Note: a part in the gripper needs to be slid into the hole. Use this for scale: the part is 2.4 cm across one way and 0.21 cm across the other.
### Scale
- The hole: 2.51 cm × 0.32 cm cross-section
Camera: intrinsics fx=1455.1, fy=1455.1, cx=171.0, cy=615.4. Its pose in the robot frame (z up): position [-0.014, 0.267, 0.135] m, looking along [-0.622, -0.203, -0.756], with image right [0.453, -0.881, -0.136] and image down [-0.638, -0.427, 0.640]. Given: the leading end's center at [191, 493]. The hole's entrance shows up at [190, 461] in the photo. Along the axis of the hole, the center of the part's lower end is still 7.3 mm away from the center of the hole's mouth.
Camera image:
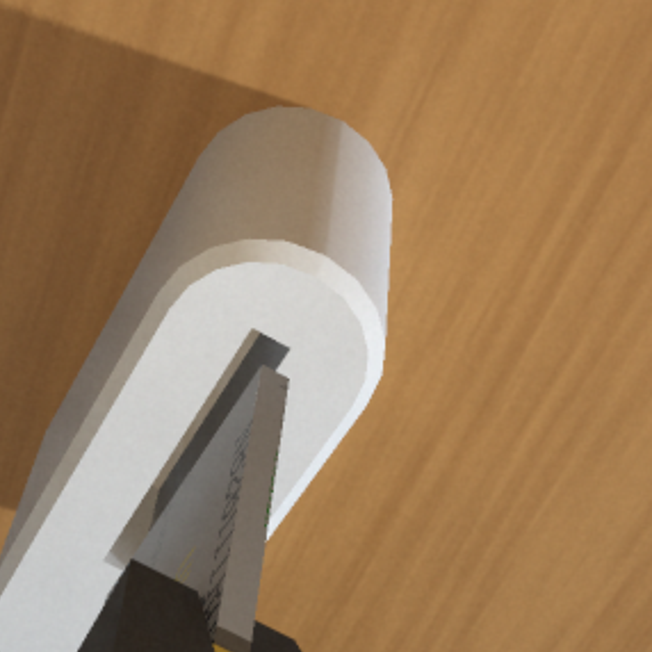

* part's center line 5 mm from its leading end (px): [182, 534]
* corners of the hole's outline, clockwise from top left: [252, 327], [290, 348], [137, 577], [102, 560]
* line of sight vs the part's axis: 36.0°
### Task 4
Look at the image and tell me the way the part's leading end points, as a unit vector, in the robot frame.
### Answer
[0.00, 0.00, -1.00]
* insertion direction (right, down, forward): [0.14, -0.64, 0.76]
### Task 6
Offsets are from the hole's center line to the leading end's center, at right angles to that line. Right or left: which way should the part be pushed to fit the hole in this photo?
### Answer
It should be pushed to the left.
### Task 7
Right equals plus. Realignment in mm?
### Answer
-0.6 mm
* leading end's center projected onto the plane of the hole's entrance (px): [204, 437]
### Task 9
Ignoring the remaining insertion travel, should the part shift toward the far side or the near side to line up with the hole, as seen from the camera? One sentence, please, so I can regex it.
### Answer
It should shift toward the far side.
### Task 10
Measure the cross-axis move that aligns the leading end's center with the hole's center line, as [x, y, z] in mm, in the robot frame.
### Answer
[-2.5, -0.2, 0.0]
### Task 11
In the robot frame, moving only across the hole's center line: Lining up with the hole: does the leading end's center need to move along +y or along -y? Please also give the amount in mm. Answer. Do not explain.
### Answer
0.2 mm -y
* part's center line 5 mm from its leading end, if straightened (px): [182, 534]
